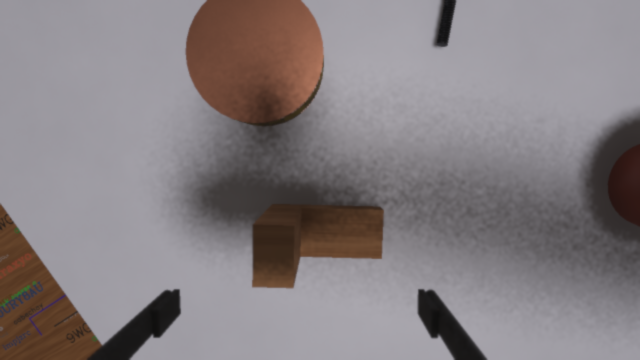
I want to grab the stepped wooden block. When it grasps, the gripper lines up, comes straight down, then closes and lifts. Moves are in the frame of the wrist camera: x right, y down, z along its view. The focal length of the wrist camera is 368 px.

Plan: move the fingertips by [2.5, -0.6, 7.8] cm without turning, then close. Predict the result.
A finger hits the stepped wooden block on the way in.

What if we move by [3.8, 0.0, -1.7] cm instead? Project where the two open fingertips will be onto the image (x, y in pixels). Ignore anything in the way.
[274, 318] and [545, 318]

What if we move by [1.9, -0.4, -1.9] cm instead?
[216, 309] and [491, 309]

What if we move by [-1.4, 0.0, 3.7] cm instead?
[180, 275] and [367, 275]

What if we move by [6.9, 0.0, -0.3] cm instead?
[364, 304] and [608, 304]

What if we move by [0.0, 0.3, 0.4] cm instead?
[184, 305] and [414, 305]

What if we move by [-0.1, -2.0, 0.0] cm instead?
[177, 249] and [413, 248]
